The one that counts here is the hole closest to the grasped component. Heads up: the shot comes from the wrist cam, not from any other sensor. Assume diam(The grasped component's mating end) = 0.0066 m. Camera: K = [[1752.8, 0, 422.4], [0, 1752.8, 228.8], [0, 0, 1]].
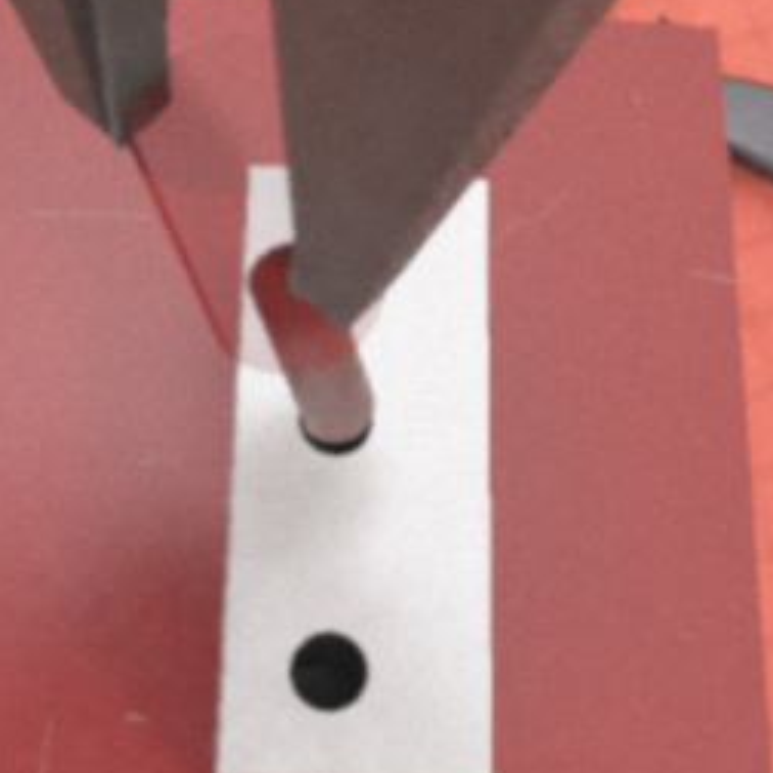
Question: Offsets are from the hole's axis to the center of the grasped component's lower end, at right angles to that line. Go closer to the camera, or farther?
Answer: Farther.
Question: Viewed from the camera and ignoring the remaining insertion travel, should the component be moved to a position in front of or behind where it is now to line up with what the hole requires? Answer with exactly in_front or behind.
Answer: behind
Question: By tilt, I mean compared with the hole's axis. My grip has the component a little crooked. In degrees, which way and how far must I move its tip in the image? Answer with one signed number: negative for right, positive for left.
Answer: 19°
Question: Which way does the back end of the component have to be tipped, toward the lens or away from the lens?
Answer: Toward the lens
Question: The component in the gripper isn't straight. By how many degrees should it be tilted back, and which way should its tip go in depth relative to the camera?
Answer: 9°, tip away from the camera
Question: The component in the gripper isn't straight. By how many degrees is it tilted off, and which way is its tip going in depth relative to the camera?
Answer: 9°, tip toward the camera
